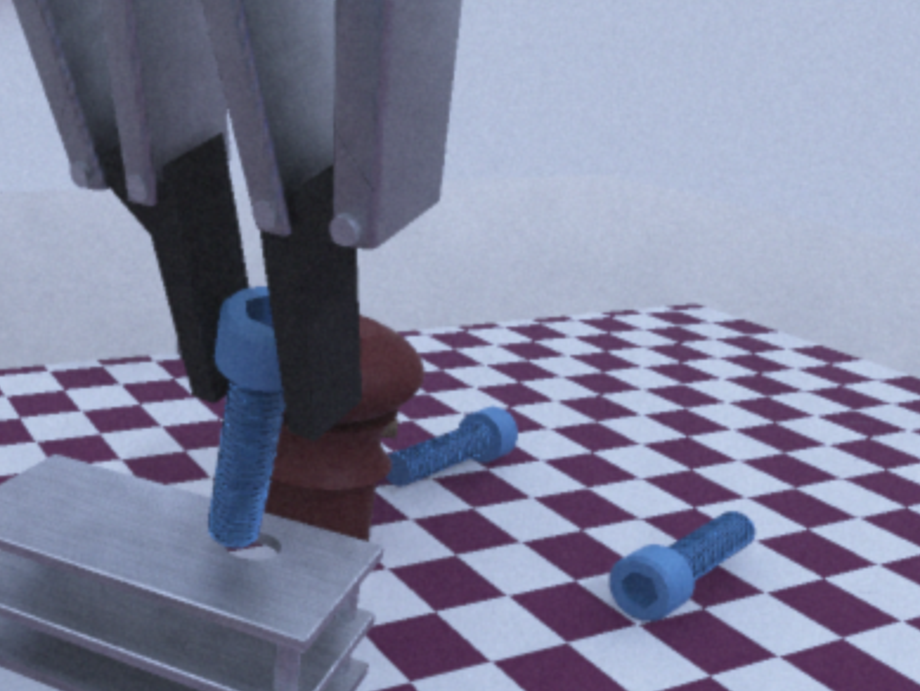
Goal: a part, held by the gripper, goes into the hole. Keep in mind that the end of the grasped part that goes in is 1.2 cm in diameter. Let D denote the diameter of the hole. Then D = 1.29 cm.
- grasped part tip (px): [233, 530]
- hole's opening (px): [253, 545]
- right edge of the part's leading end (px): [258, 533]
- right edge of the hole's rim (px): [281, 547]
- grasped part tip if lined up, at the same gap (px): [254, 529]
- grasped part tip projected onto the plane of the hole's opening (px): [232, 545]
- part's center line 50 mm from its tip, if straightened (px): [245, 311]
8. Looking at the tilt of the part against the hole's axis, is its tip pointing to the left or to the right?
left
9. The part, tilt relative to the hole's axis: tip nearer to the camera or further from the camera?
further
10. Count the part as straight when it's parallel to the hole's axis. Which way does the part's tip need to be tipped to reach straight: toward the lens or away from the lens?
Toward the lens, by 18°.
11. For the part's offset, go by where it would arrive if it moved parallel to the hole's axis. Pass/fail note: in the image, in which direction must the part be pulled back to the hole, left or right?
Right
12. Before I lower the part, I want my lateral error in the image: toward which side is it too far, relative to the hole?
The left.
